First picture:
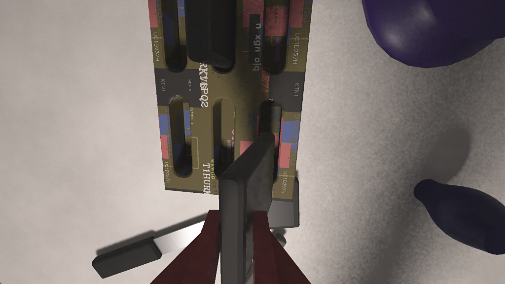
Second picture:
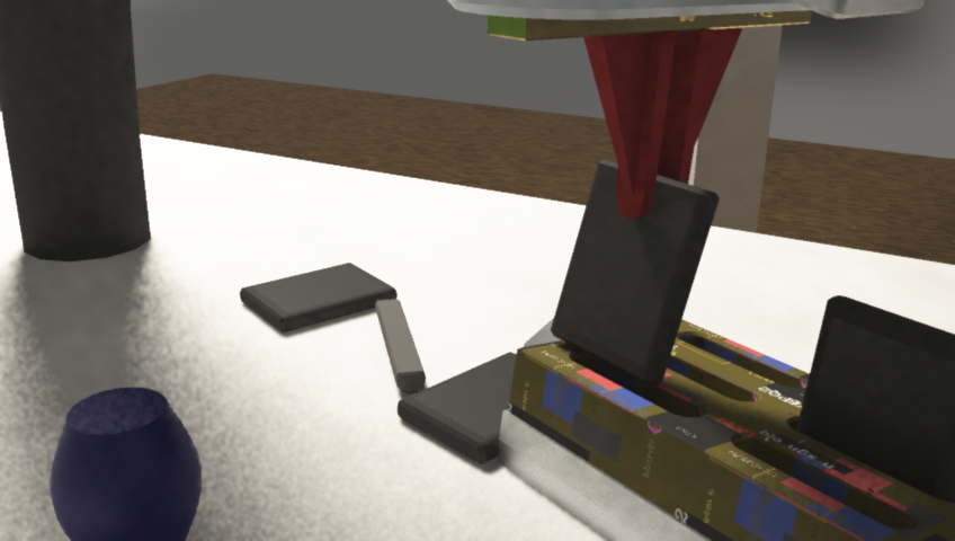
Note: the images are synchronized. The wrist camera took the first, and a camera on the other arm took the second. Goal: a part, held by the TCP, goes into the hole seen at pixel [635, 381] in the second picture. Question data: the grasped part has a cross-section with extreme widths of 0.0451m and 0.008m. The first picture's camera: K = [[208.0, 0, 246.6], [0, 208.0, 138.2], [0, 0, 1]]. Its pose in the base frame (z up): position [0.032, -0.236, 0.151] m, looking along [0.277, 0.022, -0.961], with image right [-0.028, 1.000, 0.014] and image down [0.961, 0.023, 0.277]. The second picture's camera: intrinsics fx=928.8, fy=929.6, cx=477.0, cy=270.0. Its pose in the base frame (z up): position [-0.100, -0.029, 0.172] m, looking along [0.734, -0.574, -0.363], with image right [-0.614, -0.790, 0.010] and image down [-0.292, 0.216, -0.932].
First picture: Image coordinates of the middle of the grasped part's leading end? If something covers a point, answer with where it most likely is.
(266, 169)
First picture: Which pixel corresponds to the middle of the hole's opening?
(268, 144)
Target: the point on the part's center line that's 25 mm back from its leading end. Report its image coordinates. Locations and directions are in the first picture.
(256, 189)
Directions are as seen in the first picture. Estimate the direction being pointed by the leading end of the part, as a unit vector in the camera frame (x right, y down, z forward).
[0.29, -0.25, 0.93]
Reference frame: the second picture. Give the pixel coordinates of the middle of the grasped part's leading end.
(602, 358)
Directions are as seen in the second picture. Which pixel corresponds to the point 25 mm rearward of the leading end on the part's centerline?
(625, 283)
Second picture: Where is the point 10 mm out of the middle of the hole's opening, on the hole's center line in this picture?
(640, 351)
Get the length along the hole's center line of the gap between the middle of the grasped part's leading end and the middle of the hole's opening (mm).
2
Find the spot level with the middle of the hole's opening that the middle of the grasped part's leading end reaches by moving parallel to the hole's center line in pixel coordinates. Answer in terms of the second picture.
(601, 364)
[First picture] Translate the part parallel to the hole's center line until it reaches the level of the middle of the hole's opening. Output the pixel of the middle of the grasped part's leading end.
(267, 167)
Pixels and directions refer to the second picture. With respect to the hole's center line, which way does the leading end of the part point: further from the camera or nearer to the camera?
nearer
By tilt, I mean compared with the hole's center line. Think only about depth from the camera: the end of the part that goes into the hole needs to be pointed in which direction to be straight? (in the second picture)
Away from the camera
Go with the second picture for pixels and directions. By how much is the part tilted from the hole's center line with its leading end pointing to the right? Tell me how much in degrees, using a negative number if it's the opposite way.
-6
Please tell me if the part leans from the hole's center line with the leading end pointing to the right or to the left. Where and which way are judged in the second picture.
left
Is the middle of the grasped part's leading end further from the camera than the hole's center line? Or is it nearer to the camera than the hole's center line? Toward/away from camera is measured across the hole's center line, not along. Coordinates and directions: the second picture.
further
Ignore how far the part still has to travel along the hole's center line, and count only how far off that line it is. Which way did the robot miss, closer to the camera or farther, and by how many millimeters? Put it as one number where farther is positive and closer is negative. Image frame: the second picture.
+9 mm
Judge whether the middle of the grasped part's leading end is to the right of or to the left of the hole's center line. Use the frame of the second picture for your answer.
left
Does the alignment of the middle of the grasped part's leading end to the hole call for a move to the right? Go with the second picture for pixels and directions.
yes
